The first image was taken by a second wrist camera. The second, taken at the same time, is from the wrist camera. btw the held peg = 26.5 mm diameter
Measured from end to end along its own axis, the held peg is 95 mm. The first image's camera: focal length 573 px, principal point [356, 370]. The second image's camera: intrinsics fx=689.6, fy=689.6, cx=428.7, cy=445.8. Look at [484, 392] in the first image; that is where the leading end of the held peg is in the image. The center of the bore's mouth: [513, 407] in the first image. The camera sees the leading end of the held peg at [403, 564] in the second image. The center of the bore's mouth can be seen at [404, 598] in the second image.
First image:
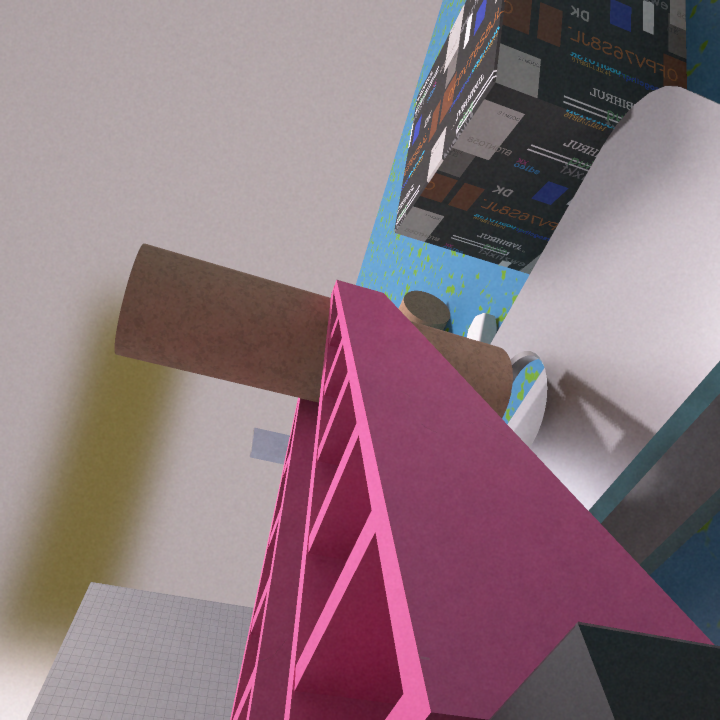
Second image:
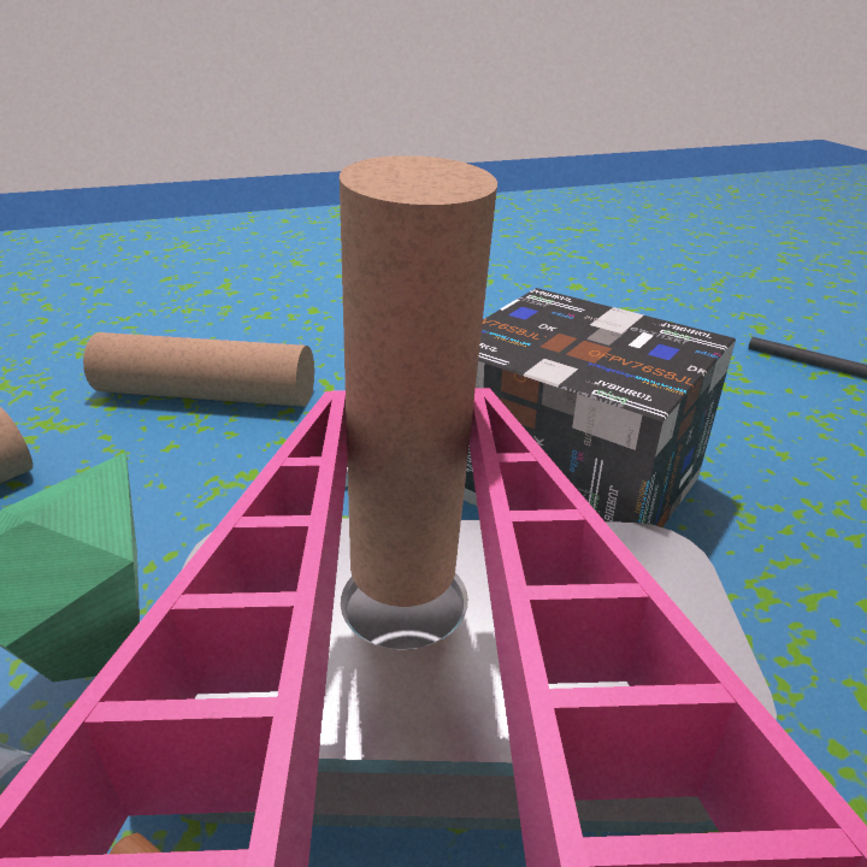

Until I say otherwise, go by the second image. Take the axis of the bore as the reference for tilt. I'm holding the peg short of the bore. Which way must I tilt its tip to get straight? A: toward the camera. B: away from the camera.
A
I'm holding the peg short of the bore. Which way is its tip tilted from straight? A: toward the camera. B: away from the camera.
B
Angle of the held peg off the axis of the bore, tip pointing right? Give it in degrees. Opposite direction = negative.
-3
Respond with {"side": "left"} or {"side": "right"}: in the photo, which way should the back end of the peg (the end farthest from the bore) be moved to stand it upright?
{"side": "left"}
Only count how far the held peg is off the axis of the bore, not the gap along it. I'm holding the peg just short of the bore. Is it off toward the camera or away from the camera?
It's off away from the camera.
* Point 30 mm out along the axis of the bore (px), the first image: [411, 381]
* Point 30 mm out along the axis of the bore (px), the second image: [401, 505]
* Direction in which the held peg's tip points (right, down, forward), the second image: [-0.05, 0.79, 0.61]
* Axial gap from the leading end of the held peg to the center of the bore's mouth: 7.7 mm
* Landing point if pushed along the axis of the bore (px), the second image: [403, 586]
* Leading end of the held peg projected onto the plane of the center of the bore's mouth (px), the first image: [509, 399]
